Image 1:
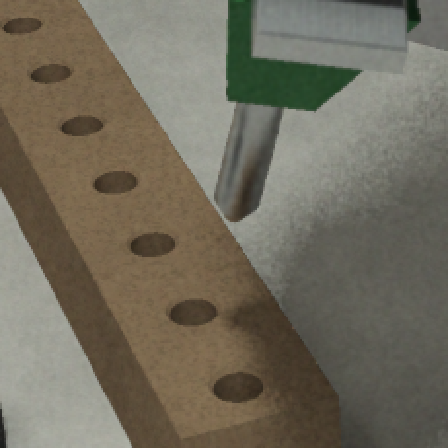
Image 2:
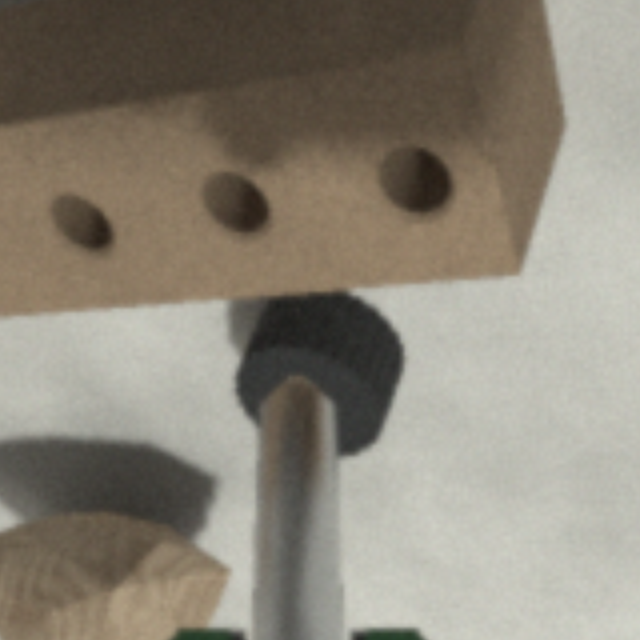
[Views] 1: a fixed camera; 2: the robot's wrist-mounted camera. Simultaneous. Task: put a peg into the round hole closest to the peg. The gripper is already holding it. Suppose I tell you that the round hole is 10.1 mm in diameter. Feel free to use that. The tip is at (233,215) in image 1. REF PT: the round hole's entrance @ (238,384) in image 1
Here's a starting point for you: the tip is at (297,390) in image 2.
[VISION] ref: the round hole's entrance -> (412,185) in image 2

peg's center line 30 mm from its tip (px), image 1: (257,115)
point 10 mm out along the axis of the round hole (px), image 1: (235,344)
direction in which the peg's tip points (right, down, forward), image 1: [-0.12, 0.68, 0.72]
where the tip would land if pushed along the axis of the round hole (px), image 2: (384,171)
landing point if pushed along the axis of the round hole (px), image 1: (244,371)

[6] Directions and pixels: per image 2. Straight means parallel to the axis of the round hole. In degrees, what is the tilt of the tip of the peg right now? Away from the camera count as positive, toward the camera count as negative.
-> +17°

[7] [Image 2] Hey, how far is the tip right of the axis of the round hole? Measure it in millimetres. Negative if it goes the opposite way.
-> -4

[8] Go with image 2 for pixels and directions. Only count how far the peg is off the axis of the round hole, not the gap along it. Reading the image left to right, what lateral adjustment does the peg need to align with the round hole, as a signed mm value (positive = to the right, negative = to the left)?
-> +4 mm

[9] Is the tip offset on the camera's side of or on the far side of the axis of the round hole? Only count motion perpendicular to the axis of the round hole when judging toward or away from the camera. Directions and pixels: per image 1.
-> far side

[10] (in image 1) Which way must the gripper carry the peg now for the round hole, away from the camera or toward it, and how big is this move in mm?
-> Toward the camera, 4 mm.
